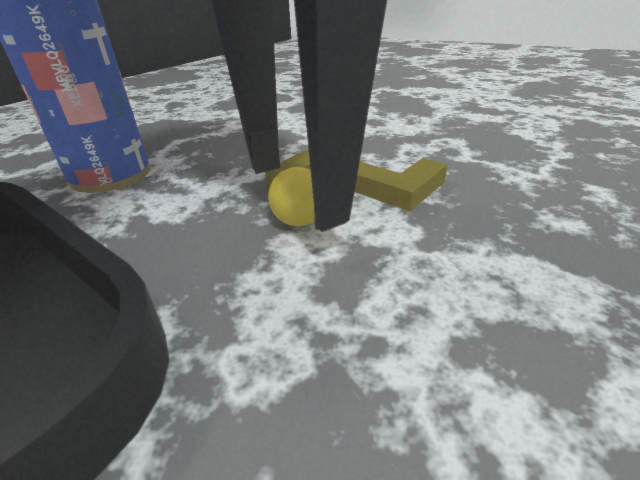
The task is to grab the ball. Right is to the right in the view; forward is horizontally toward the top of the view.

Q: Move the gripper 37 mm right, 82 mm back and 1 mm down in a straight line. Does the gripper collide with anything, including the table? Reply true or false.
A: true
